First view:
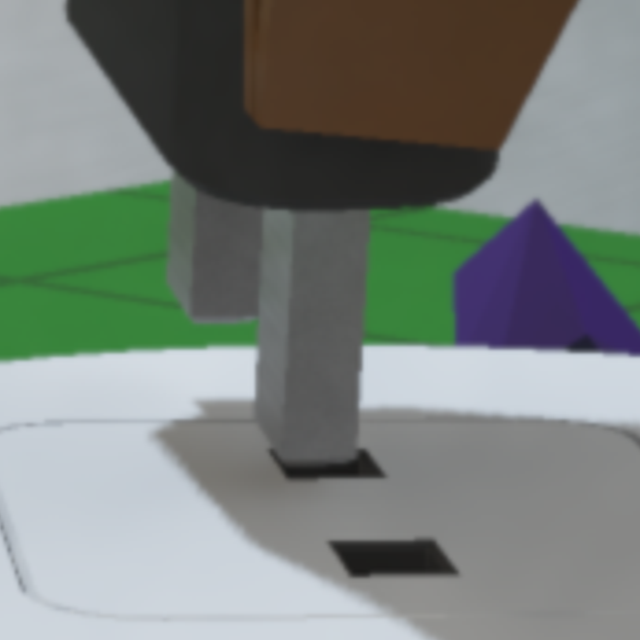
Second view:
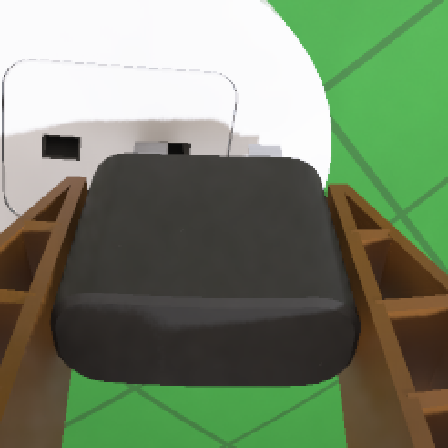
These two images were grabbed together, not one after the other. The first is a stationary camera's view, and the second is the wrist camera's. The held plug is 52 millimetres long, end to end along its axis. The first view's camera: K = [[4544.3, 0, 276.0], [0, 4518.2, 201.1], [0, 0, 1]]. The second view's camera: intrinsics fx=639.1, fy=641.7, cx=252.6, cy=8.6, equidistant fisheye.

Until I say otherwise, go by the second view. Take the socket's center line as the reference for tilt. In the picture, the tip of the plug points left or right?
right
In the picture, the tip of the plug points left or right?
right
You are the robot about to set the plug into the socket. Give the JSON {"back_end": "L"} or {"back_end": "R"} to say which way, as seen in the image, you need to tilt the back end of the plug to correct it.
{"back_end": "R"}
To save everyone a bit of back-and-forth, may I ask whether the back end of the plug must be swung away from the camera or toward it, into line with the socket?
Away
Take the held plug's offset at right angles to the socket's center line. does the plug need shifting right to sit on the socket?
no
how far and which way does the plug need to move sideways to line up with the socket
17.9 mm left
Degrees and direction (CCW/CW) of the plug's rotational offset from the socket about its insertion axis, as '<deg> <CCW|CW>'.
6 CCW
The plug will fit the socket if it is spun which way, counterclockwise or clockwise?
clockwise
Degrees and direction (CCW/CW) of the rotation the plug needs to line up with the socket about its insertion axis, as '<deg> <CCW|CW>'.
6 CW
